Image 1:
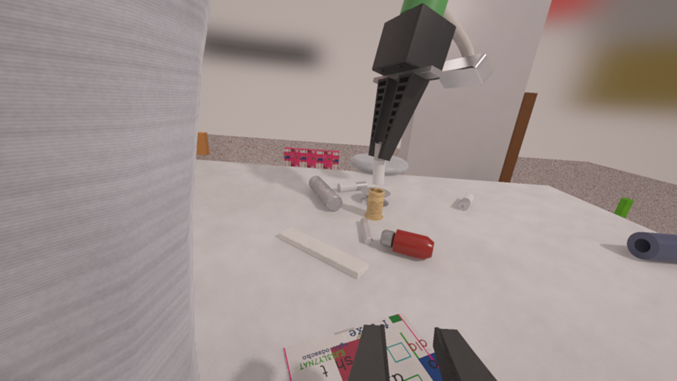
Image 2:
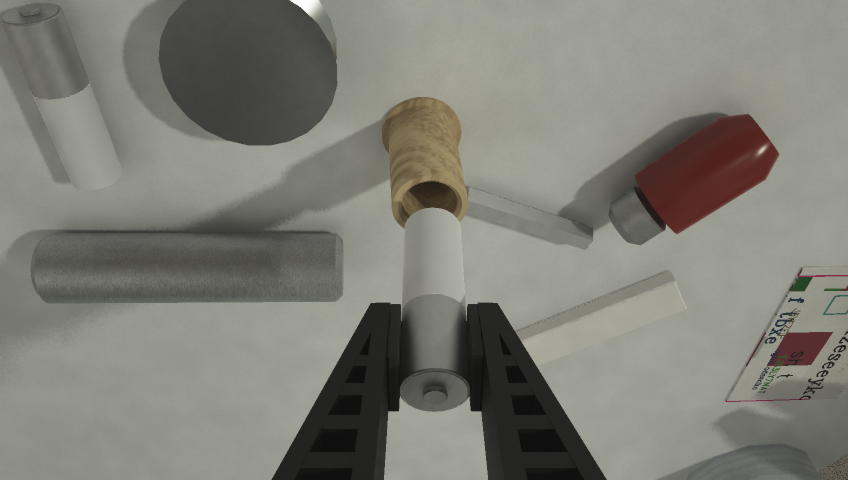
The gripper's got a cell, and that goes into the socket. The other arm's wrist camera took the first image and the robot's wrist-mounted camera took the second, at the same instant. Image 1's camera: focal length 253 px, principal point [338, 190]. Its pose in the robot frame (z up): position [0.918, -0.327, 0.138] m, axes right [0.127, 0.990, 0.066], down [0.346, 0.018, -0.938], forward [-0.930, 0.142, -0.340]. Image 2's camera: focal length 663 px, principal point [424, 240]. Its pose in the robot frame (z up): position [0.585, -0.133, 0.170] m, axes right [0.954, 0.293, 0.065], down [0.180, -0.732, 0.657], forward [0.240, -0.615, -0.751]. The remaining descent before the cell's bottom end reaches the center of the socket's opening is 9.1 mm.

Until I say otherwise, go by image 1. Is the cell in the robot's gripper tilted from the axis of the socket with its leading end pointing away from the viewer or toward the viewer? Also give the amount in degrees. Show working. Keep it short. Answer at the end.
If it were straight, the cell would be seen about 72° from end-on
It's seen about 76° from end-on
Its tail end leans 76 - 72 = 4° away from the viewer, so its leading end points toward the viewer
Answer: Toward, 4°

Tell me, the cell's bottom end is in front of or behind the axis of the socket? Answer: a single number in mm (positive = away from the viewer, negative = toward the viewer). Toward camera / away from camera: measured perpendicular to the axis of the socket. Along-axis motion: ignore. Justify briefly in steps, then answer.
Image 1: leading end at [377, 183], socket at [376, 190]
Image 2: leading end at [432, 228], socket at [430, 206]
Let g be the gap along the axis, d the offset away from image 1's camera, and s the offset to the right in image 1
s ≈ 0.0 mm
In image 1 it looks 8.6 mm out along the axis: 0.95 g + 0.33 d = 8.6
In image 2 it looks 0.0 mm across the axis (right is positive): -0.76 d + 0.65 s = 0.0
Solving: g = 9.1 mm, d = 0.0 mm
Answer: 0.0

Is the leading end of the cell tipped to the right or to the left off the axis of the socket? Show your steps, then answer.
Leading end at [377, 183]
50 mm back along its center line: [381, 143]
If it were straight, that would be at [382, 143]
The difference has a component of 1.6 px to the left
At about 0.85 px/mm, that's 1.6 / 0.85 = 1.9 mm
Its tail end leans asin(1.9 / 50) = 2° that way, so its leading end points to the right
Answer: Right

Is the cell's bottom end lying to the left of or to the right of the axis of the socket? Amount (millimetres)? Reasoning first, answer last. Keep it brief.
Leading end at [377, 183], socket at [376, 190]
Gap along the axis ≈ 9.1 mm
Pushed straight in, it lands at [376, 190]
Its miss has a component of 0.0 px to the left
Scale that way ≈ 0.8 px/mm
Offset = 0.0 / 0.8 = 0.0 mm
Answer: 0.0 mm

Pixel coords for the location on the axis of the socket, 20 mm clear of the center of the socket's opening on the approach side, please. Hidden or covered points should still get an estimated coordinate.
[378, 175]

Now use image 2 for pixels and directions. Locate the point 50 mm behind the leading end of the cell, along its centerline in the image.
[434, 392]

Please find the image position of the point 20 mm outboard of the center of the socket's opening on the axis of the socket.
[436, 257]

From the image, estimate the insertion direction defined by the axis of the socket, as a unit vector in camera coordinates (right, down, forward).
[-0.07, -0.66, 0.75]

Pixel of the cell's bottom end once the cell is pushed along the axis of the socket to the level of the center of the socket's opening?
[429, 206]

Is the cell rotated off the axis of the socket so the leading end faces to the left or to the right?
Right

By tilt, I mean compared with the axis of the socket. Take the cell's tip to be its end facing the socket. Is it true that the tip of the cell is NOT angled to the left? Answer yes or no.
yes

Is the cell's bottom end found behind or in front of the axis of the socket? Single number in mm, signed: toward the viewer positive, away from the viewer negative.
0.0
